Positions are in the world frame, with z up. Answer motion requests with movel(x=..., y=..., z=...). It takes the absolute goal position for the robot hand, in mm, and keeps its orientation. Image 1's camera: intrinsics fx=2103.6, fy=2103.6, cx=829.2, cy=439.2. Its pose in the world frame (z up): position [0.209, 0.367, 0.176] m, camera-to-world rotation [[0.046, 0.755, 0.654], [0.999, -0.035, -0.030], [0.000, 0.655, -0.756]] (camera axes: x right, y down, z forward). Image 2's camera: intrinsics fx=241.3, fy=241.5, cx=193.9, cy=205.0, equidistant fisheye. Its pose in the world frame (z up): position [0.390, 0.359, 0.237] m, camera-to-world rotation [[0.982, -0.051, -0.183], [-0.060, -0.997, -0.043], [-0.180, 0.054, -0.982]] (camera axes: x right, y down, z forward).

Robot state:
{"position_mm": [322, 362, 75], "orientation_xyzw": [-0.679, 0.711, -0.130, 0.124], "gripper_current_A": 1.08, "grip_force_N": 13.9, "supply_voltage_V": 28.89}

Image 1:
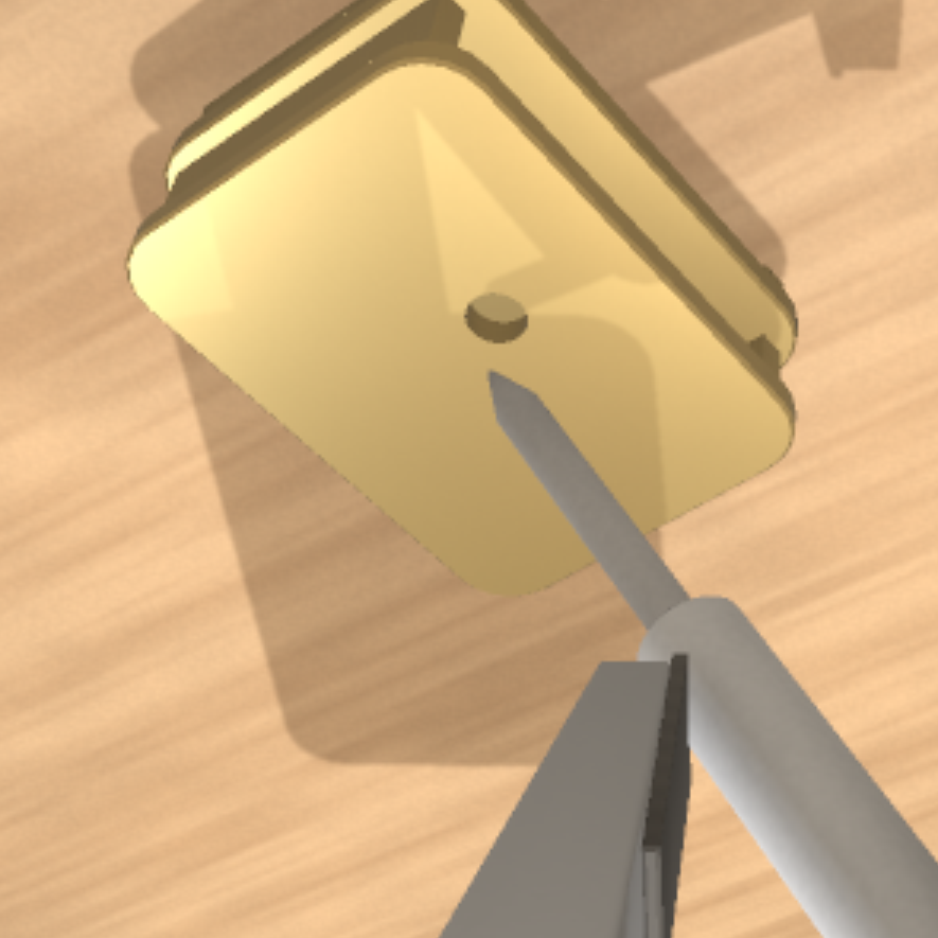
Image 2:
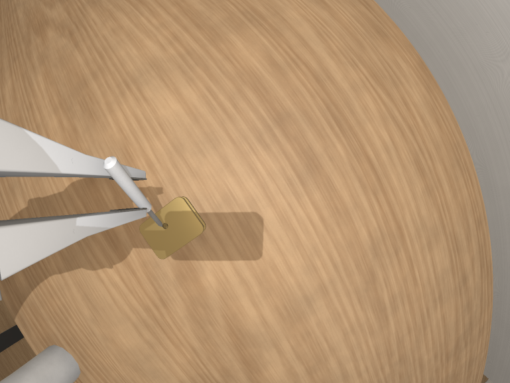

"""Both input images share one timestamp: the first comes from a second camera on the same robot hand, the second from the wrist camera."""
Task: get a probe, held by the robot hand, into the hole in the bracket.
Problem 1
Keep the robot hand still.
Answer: movel(x=322, y=362, z=75)
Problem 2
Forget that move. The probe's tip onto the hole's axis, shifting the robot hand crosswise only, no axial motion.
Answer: movel(x=322, y=362, z=75)
